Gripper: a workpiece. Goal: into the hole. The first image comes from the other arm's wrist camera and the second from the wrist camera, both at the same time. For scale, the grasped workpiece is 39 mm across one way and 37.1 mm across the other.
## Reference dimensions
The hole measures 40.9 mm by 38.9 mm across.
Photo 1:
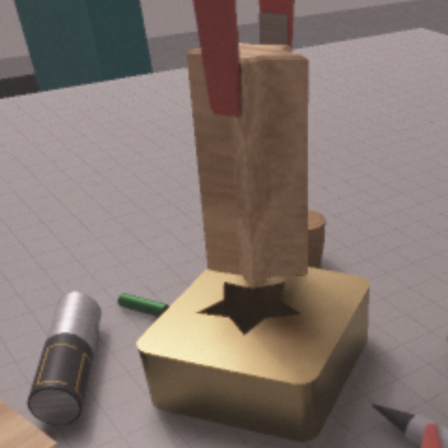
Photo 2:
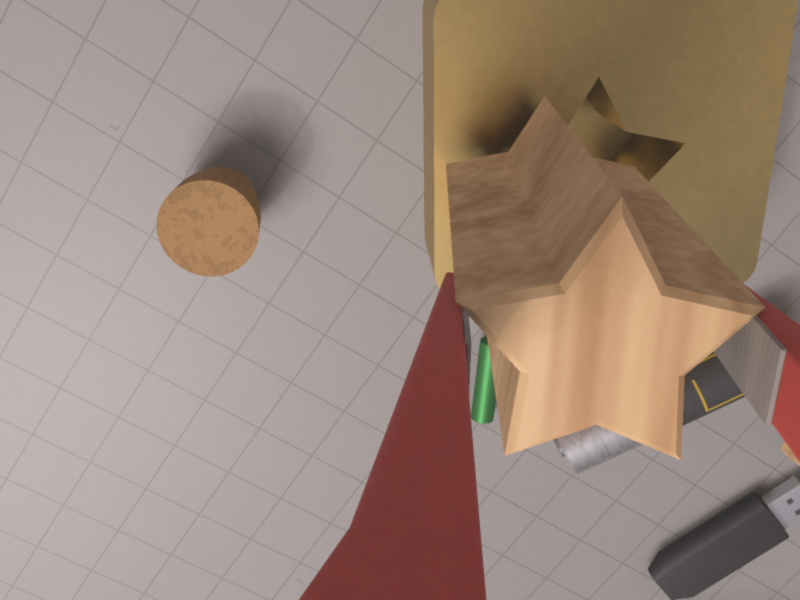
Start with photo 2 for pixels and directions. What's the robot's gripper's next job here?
Tilt the workpiece's rear end 5 deg to the right, pivoting on its tip. Move the workpiece 0.0139 m to the right and 0.0014 m toward the top of the picture. Then push it straight in.

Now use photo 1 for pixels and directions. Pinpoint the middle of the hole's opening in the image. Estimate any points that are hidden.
(250, 304)

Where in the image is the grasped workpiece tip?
(259, 267)

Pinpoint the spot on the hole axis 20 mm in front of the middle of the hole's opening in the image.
(245, 257)

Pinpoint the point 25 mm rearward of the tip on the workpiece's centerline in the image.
(257, 204)

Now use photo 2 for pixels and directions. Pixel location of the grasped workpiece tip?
(537, 193)

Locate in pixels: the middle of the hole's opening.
(591, 176)

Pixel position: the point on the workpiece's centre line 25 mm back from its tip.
(553, 230)

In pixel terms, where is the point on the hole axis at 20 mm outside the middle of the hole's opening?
(619, 201)

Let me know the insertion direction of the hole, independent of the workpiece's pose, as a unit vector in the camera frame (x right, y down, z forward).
[-0.06, -0.39, 0.92]

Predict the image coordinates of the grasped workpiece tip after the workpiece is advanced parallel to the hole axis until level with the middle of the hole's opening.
(529, 183)

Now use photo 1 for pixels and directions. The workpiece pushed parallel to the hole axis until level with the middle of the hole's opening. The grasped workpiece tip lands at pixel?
(261, 286)
